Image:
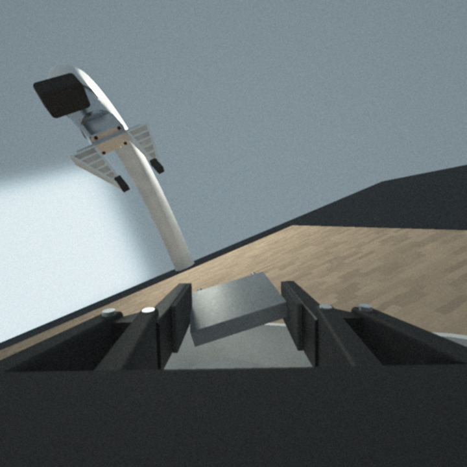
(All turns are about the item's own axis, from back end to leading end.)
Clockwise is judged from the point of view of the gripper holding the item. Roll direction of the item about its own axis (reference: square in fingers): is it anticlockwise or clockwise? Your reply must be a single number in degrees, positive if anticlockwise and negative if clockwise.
+13
